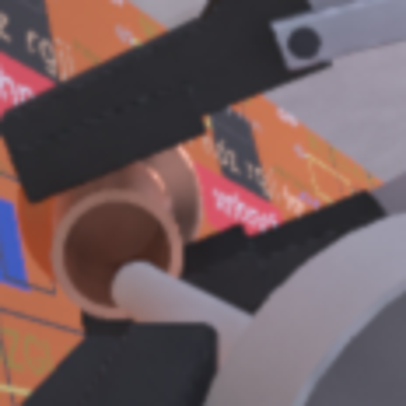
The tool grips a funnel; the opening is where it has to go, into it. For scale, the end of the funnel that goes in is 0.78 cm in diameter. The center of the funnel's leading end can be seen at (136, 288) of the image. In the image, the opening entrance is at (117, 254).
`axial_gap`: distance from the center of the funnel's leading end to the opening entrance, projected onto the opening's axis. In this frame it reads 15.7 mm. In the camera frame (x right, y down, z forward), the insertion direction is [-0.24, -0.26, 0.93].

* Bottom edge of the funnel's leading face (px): (138, 313)
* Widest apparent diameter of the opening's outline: 109 px
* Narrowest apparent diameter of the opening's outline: 106 px
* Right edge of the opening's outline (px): (171, 251)
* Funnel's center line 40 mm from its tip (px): (297, 388)
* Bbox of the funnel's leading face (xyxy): [112, 262, 161, 314]
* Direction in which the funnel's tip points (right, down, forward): [-0.54, -0.23, 0.81]
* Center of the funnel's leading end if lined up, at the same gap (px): (121, 285)
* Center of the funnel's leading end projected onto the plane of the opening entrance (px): (130, 257)
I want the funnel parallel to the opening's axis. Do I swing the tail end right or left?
Left
